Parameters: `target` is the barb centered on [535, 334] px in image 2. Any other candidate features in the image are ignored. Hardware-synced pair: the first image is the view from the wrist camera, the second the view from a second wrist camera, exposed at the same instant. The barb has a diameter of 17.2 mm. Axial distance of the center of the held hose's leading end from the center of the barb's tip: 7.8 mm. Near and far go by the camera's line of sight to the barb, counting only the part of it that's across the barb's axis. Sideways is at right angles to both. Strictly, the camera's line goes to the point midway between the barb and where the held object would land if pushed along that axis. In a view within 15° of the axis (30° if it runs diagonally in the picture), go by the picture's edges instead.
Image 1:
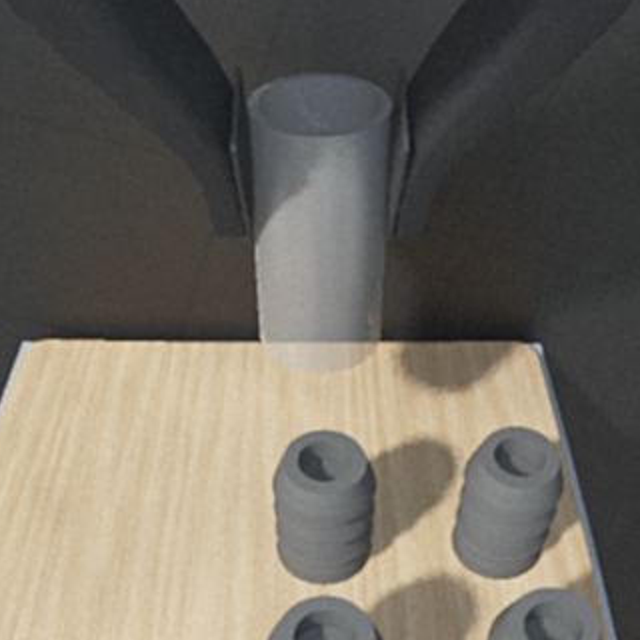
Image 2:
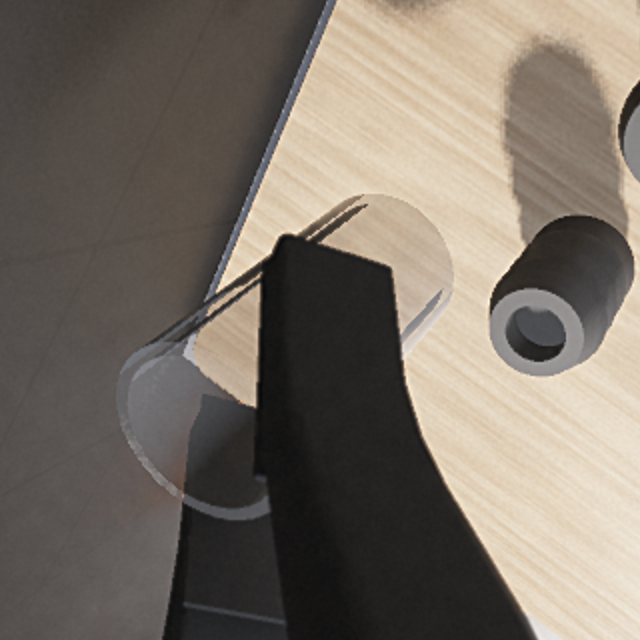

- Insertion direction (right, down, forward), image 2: [0.44, -0.51, 0.74]
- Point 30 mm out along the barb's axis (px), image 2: (459, 448)
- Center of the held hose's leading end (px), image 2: (382, 267)
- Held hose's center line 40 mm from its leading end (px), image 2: (220, 417)
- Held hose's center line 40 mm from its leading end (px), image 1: (319, 124)
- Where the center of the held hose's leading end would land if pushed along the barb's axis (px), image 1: (320, 365)
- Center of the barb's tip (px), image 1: (324, 460)
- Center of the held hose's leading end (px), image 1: (320, 332)
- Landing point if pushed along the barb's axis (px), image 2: (405, 246)
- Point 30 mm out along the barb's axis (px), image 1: (324, 318)
